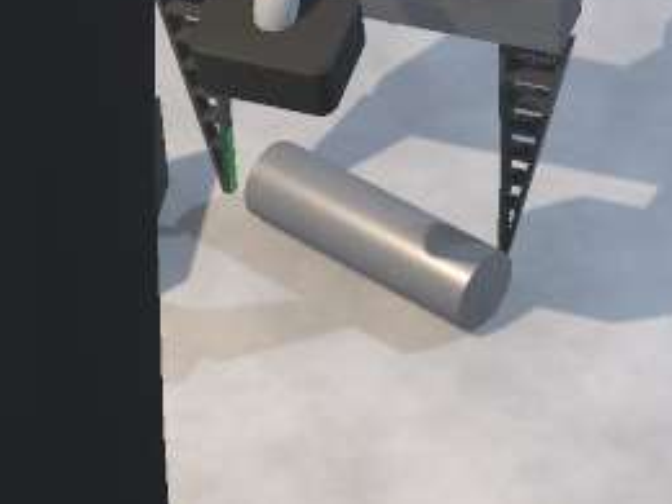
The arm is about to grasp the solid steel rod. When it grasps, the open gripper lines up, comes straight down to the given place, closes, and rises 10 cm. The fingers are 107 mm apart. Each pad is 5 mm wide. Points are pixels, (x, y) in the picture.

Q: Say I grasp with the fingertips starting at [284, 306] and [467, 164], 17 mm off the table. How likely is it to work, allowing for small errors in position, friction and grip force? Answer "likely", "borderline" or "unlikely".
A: likely
